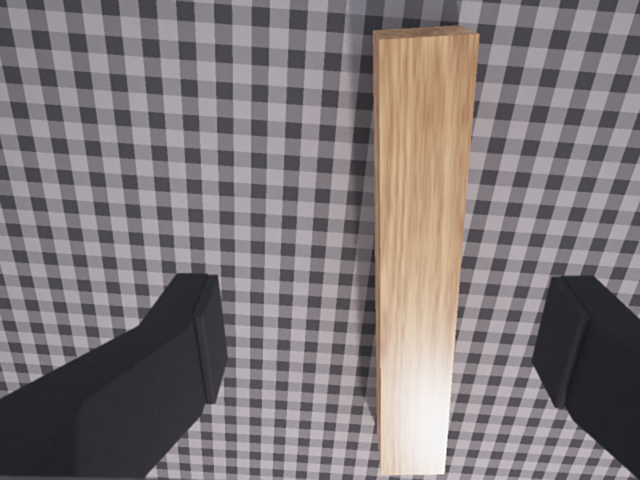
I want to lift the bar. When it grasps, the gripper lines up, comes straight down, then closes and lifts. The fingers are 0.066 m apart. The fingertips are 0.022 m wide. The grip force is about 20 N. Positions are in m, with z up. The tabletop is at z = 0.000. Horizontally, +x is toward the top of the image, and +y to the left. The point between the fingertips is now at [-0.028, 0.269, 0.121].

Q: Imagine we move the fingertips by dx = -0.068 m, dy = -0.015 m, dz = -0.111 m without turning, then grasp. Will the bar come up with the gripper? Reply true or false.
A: true
